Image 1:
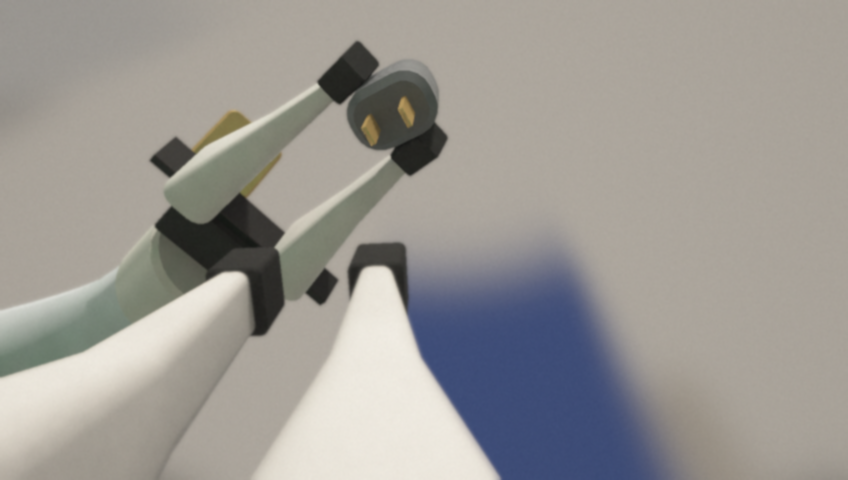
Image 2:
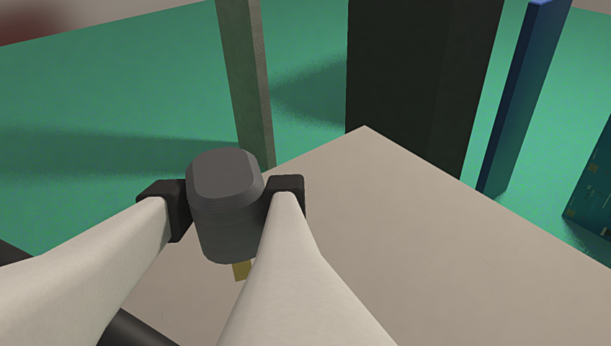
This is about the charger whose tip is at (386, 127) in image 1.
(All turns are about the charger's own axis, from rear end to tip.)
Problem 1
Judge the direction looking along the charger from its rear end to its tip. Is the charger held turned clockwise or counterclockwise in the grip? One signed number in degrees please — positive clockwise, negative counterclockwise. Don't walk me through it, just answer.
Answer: -15

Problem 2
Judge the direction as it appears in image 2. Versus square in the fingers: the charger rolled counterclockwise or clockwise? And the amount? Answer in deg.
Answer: Counterclockwise, 15°

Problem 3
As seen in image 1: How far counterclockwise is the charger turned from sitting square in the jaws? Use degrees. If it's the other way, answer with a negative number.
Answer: -15

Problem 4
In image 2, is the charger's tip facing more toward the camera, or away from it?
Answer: Away
